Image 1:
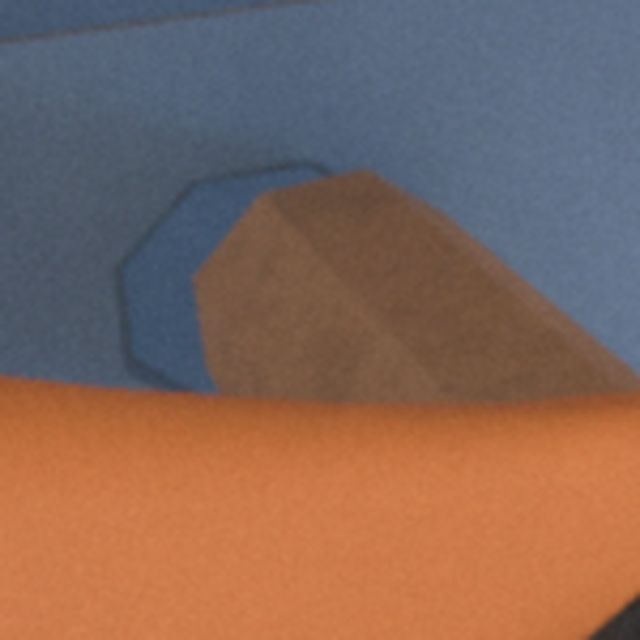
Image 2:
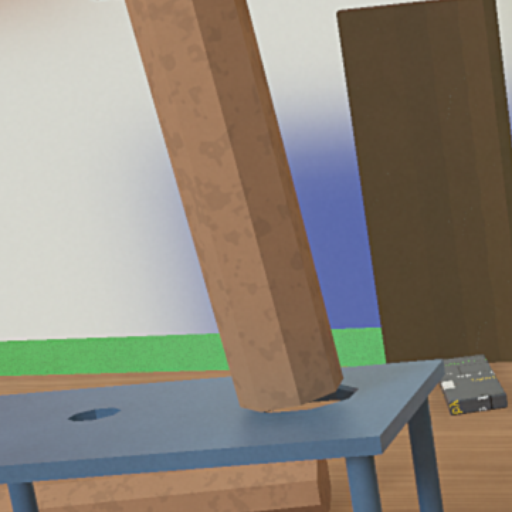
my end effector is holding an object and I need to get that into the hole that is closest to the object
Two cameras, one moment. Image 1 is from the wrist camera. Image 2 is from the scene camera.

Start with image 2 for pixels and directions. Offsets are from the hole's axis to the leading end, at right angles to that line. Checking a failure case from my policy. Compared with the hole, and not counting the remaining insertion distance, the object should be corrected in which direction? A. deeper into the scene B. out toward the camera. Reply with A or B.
A

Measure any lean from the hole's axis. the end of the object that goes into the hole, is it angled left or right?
right

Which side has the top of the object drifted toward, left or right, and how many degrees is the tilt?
Left, 6°

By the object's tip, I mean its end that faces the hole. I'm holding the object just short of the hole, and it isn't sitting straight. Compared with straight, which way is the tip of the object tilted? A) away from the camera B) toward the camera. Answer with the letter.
A

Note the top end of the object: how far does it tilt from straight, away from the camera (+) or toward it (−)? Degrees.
-3°

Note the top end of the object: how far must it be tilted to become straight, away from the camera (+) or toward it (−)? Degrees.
3°

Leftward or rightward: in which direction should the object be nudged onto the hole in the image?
Rightward

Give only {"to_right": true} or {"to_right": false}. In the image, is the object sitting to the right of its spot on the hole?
{"to_right": false}
